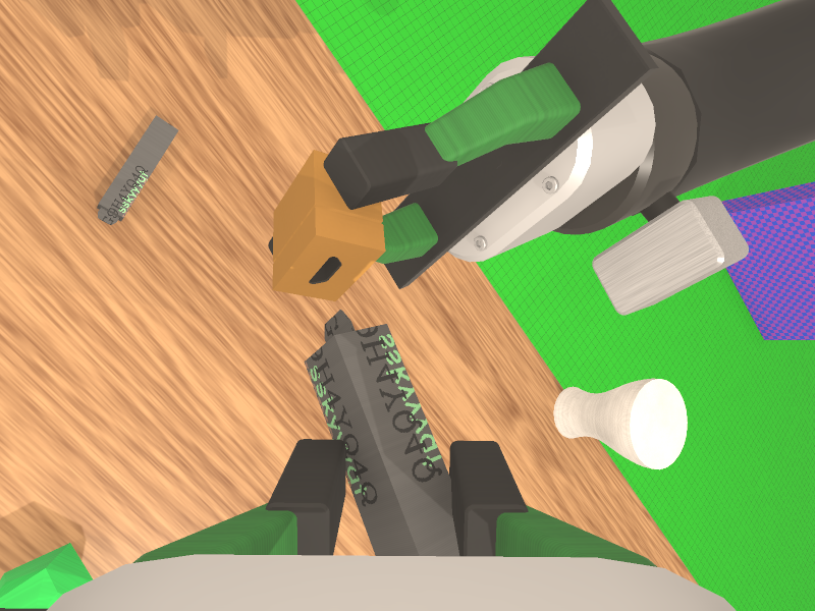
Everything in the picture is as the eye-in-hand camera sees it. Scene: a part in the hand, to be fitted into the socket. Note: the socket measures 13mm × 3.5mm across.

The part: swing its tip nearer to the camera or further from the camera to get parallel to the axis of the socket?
Further
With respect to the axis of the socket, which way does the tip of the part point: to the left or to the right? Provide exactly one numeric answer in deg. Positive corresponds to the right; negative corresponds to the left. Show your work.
Tip at [334, 316]
50 mm back along its center line: [421, 539]
If it were straight, that would be at [344, 560]
The difference has a component of 81.0 px to the right
At about 5.18 px/mm, that's 81.0 / 5.18 = 15.6 mm
Its back end leans asin(15.6 / 50) = 18° that way, so its tip points to the left
So: -18
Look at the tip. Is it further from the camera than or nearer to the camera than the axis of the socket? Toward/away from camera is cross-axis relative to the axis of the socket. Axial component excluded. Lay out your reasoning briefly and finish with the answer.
Tip at [334, 316], socket at [326, 271]
Gap along the axis ≈ 13.1 mm
Pushed straight in, it lands at [332, 265]
Its miss has a component of 6.0 px nearer to the camera
Scale that way ≈ 2.16 px/mm
Offset = 6.0 / 2.16 = 2.8 mm
So: Nearer
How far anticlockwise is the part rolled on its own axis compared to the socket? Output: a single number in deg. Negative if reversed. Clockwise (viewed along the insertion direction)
-1
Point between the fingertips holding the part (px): [397, 469]
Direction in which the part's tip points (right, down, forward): [-0.38, -0.89, 0.24]
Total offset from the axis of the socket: 3.2 mm
